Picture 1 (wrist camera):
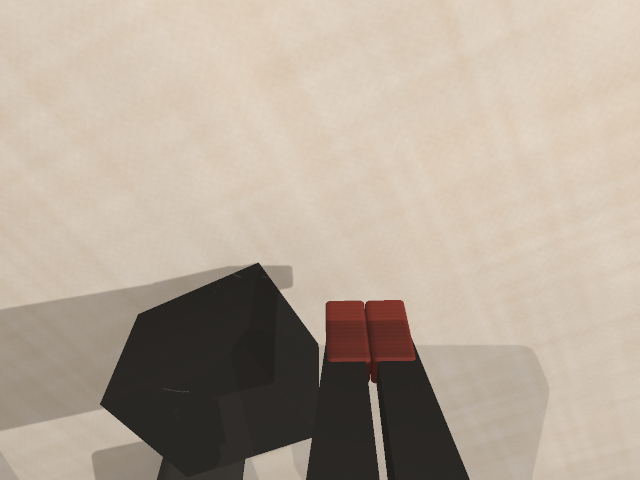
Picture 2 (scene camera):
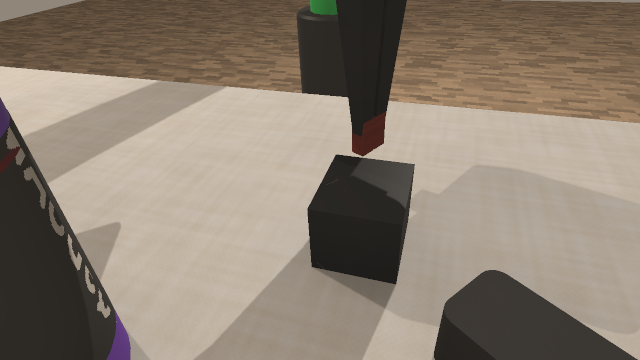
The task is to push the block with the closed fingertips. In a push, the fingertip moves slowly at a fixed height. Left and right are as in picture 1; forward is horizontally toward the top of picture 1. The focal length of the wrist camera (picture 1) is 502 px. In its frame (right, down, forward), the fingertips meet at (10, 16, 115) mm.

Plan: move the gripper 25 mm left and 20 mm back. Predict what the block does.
It slides along with almost no turn.

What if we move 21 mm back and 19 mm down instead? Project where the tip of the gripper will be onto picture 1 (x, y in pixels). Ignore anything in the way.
(354, 320)

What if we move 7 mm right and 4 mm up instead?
(397, 323)

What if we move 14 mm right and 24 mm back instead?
(415, 382)

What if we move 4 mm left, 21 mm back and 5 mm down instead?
(344, 359)

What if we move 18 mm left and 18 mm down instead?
(288, 265)
